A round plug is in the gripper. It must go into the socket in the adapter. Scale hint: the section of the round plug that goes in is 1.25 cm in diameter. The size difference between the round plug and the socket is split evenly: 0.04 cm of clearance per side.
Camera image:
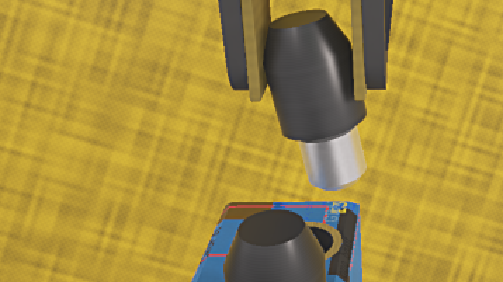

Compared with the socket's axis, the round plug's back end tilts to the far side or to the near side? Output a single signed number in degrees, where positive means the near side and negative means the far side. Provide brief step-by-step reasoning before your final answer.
If it were straight, the round plug would be seen about 60° from end-on
It's seen about 64° from end-on
Its back end leans 64 - 60 = 4° to the far side, so its tip points to the near side
Final answer: -4
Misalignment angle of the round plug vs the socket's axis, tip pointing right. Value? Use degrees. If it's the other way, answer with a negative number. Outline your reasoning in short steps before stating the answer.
Tip at [339, 180]
30 mm back along its center line: [306, 49]
If it were straight, that would be at [333, 48]
The difference has a component of 27.0 px left
At about 5.09 px/mm, that's 27.0 / 5.09 = 5.3 mm
Its back end leans asin(5.3 / 30) = 10° that way, so its tip points right
Final answer: 10
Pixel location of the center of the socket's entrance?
[303, 243]
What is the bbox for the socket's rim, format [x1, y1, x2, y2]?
[272, 226, 333, 260]
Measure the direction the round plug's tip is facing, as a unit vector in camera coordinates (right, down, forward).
[0.18, 0.92, 0.34]
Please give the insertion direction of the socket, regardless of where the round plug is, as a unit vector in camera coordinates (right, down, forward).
[-0.01, 0.93, 0.38]
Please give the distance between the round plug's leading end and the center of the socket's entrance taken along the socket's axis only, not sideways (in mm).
15.8
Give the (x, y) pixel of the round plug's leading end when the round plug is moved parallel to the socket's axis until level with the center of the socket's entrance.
[342, 243]
